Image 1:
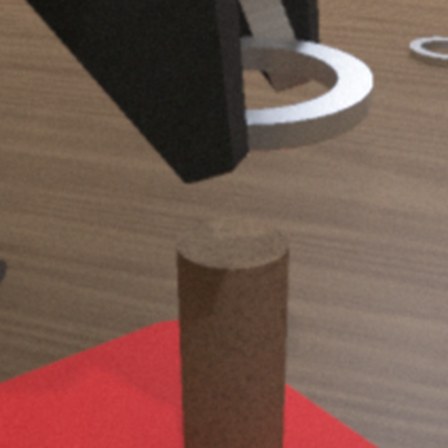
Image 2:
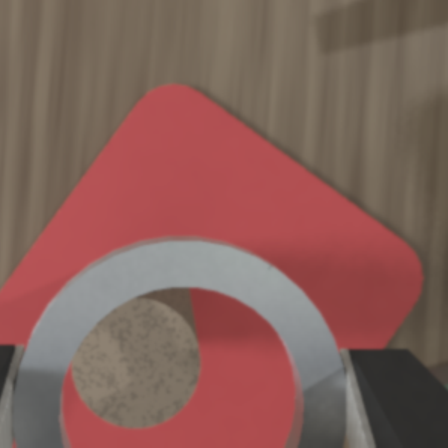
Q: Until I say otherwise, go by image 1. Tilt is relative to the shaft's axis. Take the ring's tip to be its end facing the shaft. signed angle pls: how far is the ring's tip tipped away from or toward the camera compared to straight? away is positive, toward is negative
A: +3°

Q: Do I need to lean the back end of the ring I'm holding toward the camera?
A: No.

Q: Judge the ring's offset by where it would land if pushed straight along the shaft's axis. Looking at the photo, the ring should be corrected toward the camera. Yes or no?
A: No

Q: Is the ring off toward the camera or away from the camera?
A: toward the camera

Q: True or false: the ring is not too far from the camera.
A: True

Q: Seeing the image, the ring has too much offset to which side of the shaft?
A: The right
